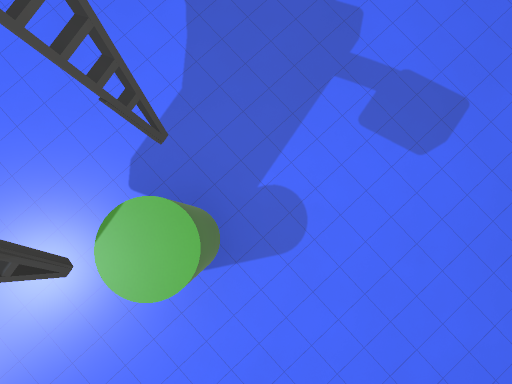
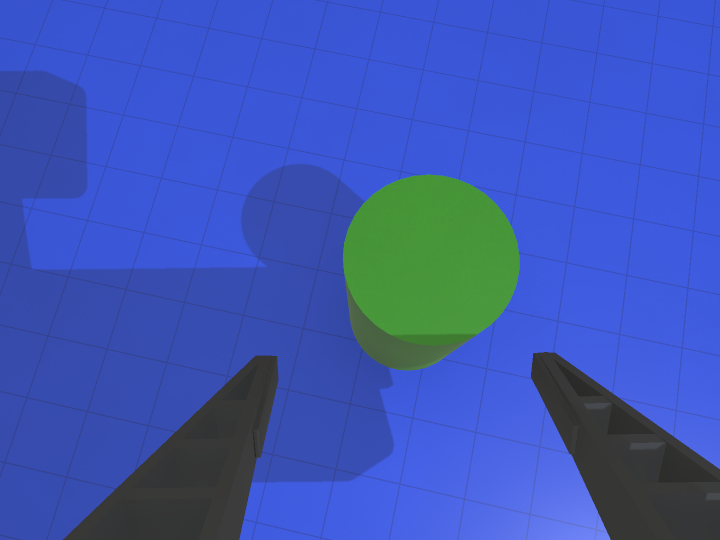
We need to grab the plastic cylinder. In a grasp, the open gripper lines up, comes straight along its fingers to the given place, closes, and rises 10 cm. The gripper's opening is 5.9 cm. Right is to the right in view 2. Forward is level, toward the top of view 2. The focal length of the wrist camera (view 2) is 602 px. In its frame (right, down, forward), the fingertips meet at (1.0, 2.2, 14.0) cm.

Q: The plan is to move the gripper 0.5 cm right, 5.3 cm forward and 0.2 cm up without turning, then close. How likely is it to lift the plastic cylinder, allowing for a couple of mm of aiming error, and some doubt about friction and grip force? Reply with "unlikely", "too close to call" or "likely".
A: unlikely

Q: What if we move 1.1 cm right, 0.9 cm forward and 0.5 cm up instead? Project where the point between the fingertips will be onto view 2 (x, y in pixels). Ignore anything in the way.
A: (452, 326)

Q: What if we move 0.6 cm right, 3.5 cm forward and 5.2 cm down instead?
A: (409, 272)

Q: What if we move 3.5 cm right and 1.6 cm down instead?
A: (535, 370)

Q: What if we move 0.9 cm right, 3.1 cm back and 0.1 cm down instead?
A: (448, 505)

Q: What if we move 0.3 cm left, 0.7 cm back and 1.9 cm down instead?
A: (387, 400)

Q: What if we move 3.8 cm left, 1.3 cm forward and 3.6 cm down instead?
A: (265, 330)

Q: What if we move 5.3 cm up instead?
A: (429, 337)

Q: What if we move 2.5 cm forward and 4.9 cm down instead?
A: (392, 298)
